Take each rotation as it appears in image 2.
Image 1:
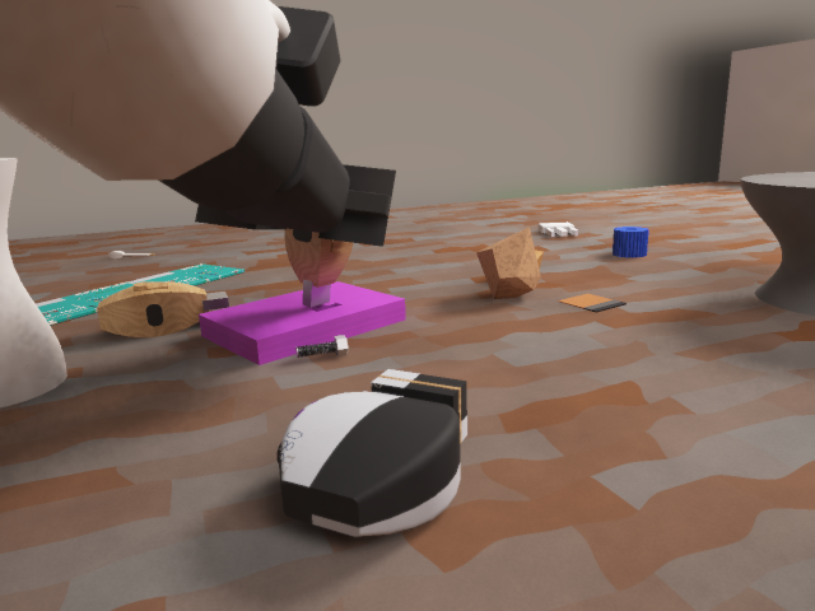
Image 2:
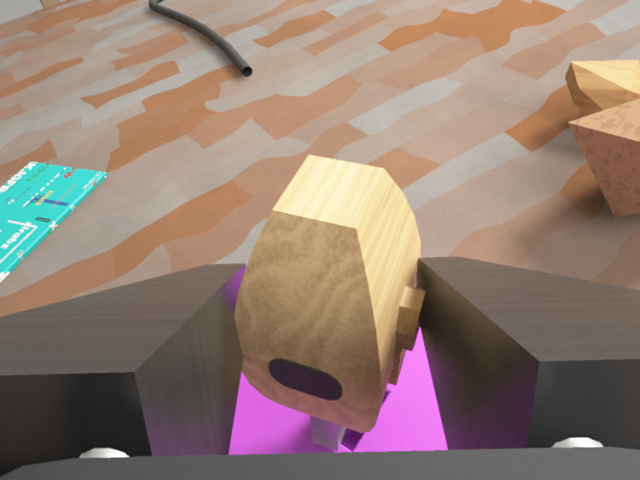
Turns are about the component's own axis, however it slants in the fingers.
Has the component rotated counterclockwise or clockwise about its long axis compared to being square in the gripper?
clockwise
